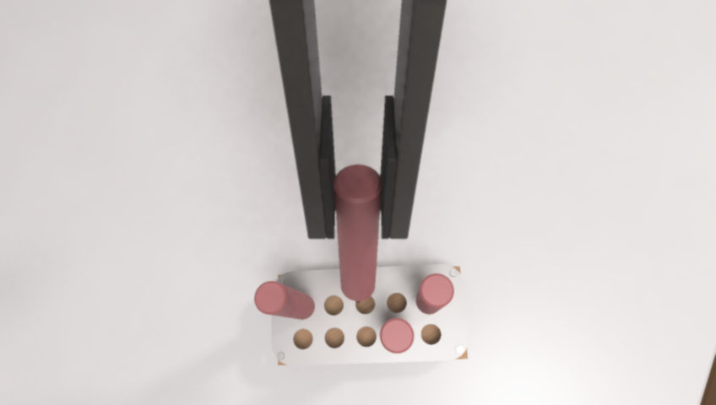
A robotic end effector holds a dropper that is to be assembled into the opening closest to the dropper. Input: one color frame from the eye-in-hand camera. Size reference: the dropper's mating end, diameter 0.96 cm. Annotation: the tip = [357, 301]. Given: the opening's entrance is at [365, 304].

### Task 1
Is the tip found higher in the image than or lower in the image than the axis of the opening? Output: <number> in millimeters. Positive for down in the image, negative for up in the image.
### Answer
+2.5
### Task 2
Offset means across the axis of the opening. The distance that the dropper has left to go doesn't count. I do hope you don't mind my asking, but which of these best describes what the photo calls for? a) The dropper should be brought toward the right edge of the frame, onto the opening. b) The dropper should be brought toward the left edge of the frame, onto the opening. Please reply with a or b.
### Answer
b
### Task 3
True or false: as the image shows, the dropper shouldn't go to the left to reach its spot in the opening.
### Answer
False
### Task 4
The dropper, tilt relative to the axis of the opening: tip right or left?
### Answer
left
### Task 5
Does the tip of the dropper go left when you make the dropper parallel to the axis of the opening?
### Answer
no
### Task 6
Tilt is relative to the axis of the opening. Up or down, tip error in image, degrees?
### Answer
Down 19°
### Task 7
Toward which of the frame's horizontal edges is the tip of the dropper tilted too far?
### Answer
Toward the bottom edge
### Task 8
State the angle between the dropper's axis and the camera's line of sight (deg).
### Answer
23°
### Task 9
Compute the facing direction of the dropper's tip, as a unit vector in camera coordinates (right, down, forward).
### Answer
[0.00, 0.55, 0.83]
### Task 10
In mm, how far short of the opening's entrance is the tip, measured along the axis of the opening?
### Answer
Unclear when looking along the axis: probably 49 to 80 mm. A side view would help.
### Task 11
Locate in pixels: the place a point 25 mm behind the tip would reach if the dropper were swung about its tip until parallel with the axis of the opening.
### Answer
[352, 297]
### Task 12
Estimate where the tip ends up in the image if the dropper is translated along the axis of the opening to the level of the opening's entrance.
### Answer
[367, 308]
